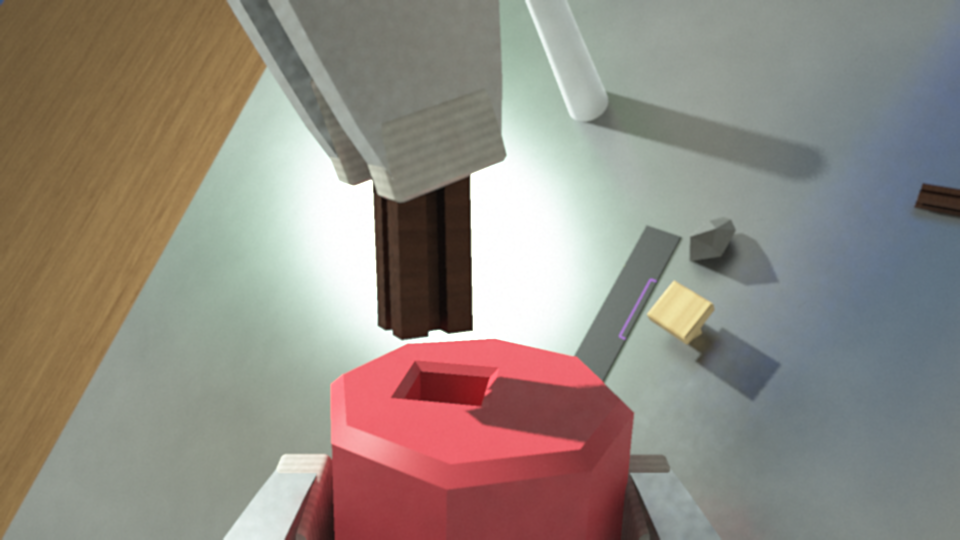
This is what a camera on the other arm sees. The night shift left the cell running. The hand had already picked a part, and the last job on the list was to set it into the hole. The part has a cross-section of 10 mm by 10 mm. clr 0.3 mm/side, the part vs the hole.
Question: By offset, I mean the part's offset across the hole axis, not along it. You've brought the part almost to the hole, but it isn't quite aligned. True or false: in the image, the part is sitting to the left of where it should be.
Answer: True

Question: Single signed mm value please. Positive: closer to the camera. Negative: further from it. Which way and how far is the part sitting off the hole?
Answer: 0.9

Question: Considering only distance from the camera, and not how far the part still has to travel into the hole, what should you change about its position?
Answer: Move it farther from the camera

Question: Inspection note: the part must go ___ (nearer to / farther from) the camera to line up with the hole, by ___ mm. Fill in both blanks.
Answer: Farther from, 0.9 mm

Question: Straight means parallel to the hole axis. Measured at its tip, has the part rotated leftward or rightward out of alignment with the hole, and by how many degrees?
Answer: Rightward, 2°

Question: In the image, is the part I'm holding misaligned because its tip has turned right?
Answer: Yes

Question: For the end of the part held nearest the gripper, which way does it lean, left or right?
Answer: left

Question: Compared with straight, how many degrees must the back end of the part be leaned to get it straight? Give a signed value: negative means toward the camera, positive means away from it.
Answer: -7°

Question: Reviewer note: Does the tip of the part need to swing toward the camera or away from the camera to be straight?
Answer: The tip needs to swing 7° away from the camera.
